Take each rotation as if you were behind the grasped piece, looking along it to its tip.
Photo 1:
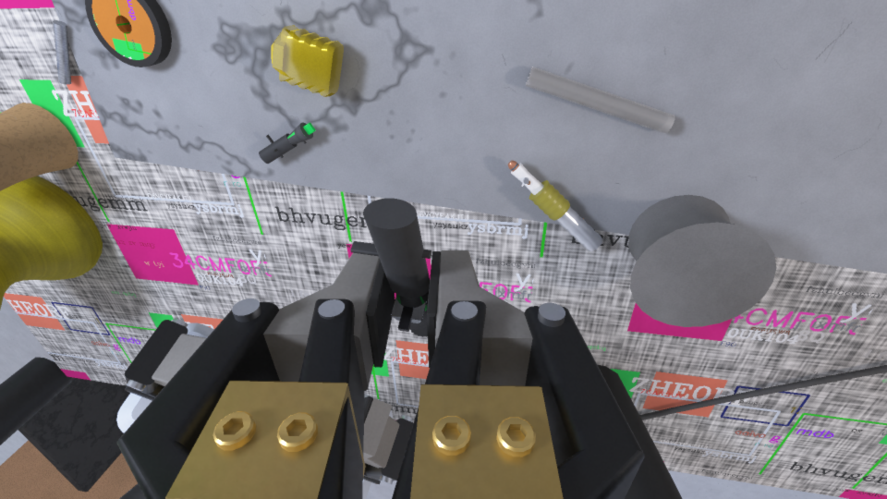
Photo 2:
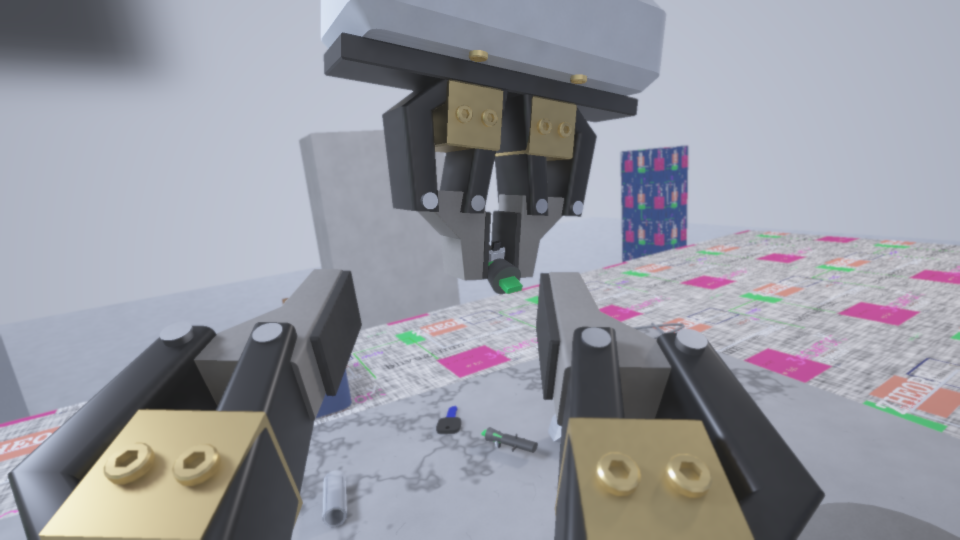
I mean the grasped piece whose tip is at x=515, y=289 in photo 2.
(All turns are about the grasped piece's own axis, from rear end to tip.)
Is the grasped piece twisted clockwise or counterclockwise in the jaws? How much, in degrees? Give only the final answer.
Clockwise, 9.6°

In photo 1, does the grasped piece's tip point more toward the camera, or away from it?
Away

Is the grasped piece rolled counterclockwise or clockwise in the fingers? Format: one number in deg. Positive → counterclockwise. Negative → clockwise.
-9.6
